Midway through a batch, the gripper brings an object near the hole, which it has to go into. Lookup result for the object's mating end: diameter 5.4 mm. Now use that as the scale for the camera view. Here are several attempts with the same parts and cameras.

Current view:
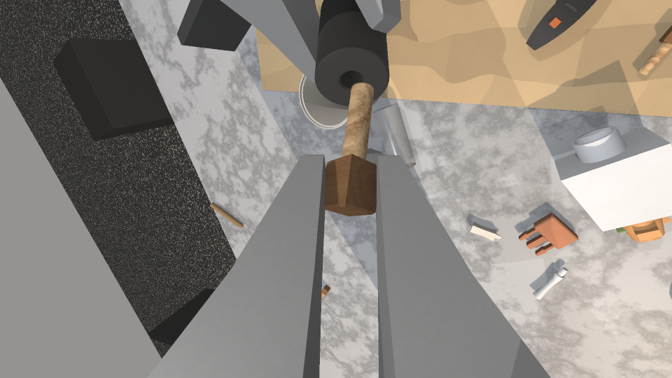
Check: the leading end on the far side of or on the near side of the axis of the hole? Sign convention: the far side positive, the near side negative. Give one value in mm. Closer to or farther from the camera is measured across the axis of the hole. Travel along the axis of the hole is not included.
-2.7
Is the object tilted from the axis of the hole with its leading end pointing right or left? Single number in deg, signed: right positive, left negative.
+7
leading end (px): (362, 89)
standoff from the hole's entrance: 5.8 mm

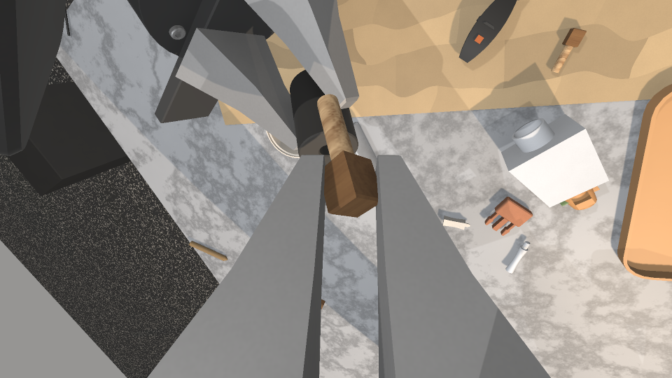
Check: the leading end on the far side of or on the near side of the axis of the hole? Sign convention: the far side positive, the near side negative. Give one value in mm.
-21.0
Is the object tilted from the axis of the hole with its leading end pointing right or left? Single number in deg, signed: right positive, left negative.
-2
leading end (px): (327, 102)
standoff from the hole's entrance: 0.3 mm

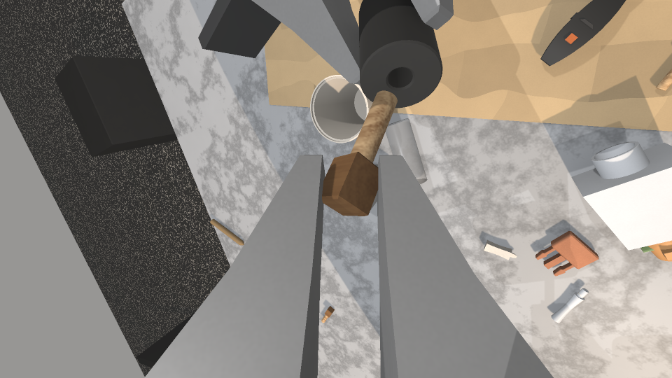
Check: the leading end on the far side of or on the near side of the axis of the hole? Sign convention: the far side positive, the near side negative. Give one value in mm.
+3.1
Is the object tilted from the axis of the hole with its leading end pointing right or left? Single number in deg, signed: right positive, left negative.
+22
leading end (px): (386, 98)
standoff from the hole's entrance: 2.4 mm

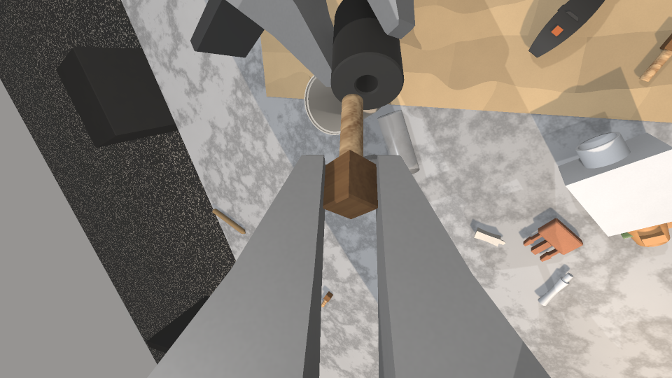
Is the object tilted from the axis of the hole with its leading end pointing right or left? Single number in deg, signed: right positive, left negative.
+1
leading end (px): (352, 102)
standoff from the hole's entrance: 6.1 mm

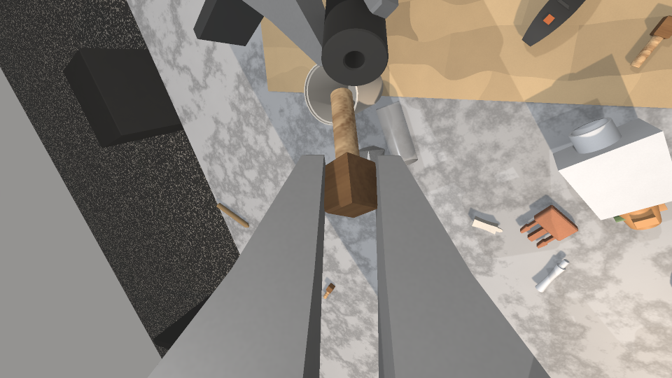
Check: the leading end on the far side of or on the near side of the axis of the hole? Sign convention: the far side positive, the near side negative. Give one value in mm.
-3.7
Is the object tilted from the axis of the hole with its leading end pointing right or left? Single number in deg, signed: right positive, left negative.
-6
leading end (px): (341, 95)
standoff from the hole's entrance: 17.4 mm

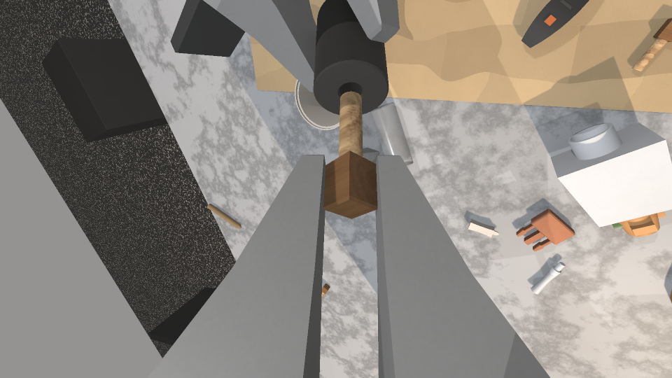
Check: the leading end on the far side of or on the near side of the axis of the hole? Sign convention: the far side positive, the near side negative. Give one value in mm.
-0.1
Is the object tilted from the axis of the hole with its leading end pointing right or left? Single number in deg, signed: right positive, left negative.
+1
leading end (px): (351, 99)
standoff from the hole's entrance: 2.4 mm

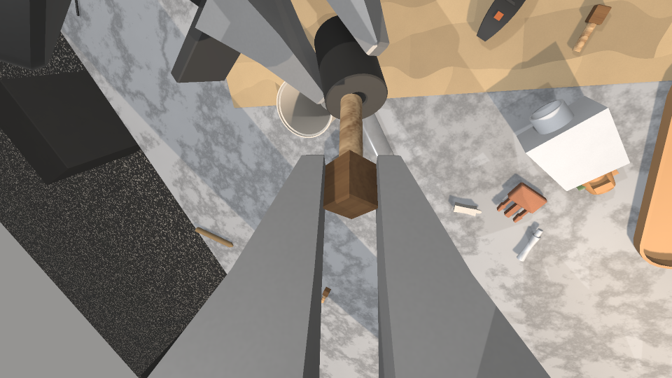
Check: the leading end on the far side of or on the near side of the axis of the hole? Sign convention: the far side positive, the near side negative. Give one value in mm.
-10.9
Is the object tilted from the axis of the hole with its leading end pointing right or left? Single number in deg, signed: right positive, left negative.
+10
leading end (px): (351, 101)
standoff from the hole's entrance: 10.0 mm

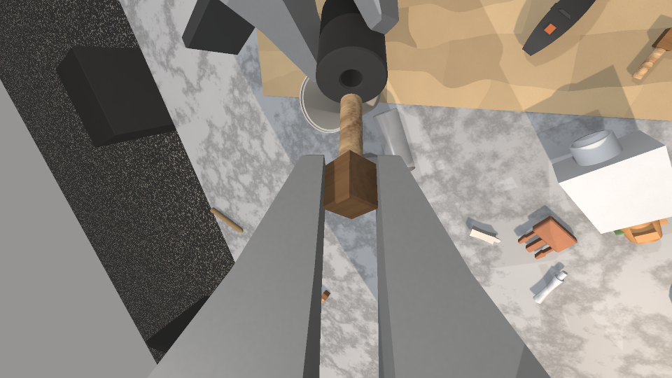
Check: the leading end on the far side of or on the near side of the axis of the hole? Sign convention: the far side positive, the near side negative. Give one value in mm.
0.0
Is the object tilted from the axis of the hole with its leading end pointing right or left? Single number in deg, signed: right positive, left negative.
0
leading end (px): (351, 101)
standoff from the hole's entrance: 7.9 mm
